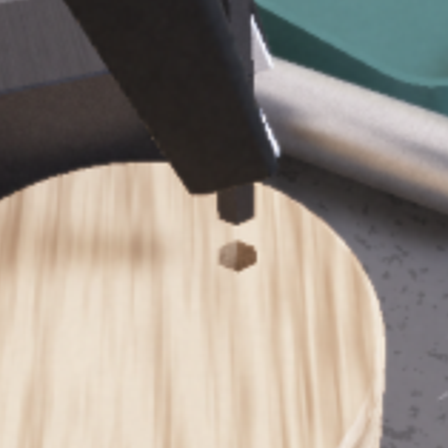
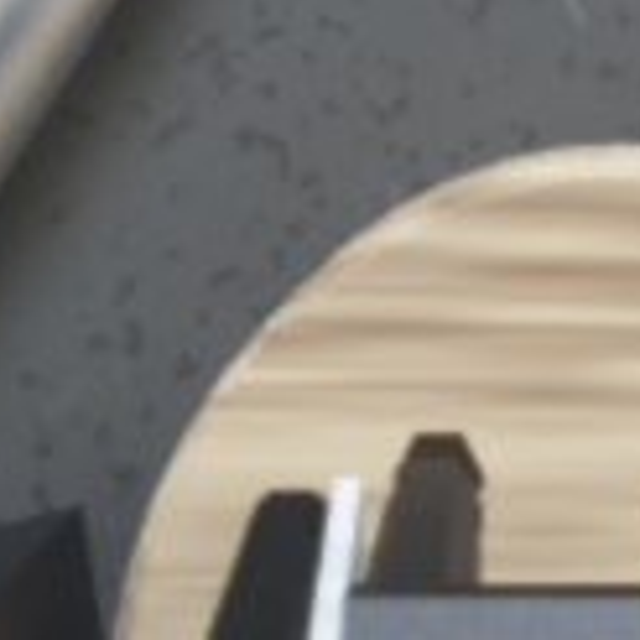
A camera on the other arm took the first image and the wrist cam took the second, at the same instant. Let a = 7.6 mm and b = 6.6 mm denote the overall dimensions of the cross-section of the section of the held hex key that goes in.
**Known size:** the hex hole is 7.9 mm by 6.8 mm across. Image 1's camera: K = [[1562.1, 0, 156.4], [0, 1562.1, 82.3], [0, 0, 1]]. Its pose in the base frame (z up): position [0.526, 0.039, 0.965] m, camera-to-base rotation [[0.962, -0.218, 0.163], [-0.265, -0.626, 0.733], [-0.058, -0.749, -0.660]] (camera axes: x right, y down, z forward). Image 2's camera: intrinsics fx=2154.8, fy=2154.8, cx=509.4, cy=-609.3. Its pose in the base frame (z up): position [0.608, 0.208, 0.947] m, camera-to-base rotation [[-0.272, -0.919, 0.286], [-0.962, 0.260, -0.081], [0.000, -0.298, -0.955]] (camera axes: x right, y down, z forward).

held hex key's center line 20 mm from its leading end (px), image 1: (233, 129)
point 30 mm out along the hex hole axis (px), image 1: (233, 134)
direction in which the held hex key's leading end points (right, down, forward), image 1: [0.06, 0.75, 0.66]
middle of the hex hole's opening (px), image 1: (237, 255)
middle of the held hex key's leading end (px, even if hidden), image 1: (236, 212)
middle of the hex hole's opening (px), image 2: (438, 479)
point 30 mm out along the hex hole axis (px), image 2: (424, 561)
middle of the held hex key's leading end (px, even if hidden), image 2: (433, 505)
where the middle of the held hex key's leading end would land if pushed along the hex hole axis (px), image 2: (438, 478)
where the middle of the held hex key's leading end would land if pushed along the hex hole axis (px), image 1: (237, 255)

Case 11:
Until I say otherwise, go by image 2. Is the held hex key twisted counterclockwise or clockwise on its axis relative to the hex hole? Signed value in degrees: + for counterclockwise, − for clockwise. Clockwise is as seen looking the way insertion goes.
0
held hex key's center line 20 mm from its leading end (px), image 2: (424, 564)
